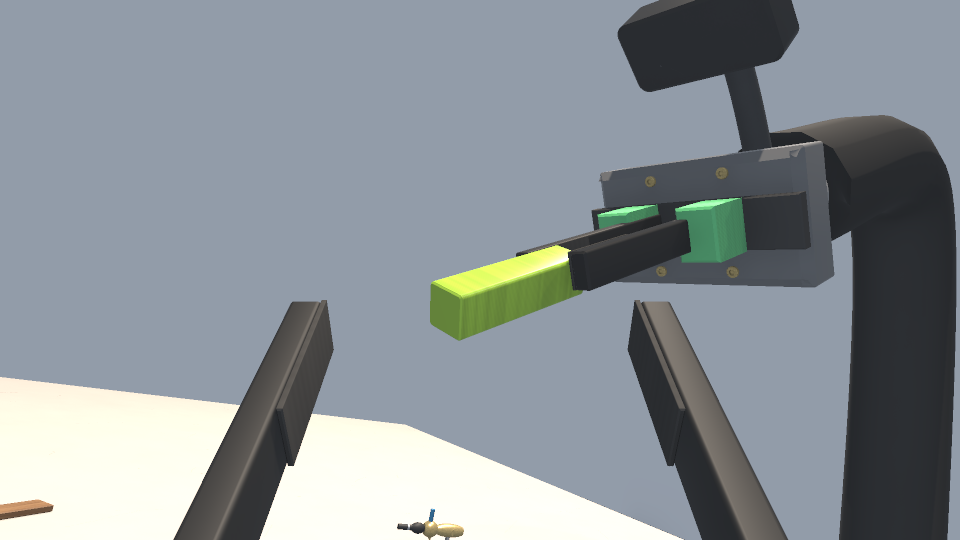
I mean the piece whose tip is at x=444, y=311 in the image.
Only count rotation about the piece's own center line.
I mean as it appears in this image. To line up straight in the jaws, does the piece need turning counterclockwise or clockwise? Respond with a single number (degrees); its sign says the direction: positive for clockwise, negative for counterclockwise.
-18
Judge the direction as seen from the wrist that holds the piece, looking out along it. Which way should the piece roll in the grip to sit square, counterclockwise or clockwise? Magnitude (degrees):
18° clockwise
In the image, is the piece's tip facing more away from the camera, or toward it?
Toward
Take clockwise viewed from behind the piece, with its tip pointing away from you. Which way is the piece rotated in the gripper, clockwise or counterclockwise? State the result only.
Counterclockwise
